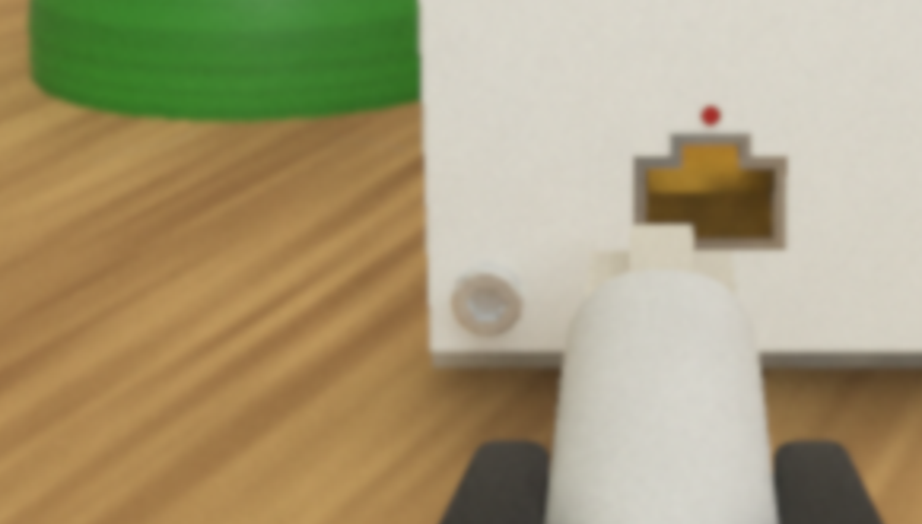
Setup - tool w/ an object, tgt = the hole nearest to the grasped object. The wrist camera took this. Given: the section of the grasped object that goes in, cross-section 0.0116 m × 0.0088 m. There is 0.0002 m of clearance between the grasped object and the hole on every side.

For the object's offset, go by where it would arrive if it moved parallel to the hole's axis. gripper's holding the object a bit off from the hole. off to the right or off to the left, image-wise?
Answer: to the left
